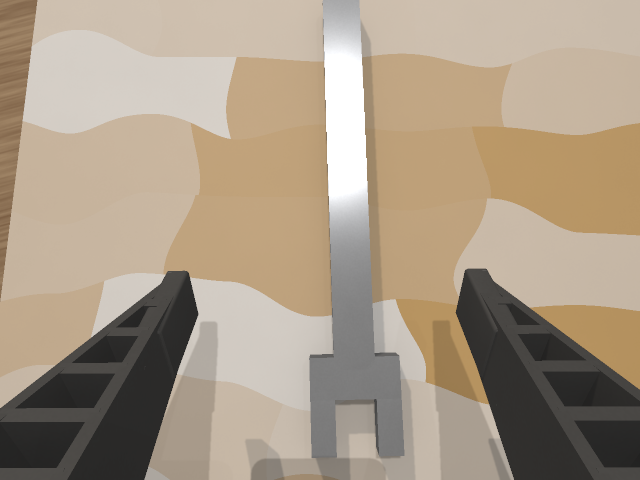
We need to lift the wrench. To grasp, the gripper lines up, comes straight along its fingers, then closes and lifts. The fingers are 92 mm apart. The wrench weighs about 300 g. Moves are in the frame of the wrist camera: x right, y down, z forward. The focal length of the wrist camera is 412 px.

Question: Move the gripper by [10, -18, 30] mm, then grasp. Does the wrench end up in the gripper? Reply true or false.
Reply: true

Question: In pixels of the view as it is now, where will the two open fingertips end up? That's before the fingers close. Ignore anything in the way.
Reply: [240, 240] and [459, 238]

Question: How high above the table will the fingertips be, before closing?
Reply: 11 mm

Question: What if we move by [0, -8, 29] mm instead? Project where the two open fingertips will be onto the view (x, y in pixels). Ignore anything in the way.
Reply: [215, 266] and [435, 264]

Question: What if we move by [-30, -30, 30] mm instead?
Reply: [145, 211] and [364, 209]

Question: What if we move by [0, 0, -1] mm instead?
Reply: [193, 293] and [460, 291]

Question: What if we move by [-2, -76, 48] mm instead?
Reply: [222, 115] and [420, 113]

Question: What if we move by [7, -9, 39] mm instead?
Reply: [236, 260] and [445, 259]
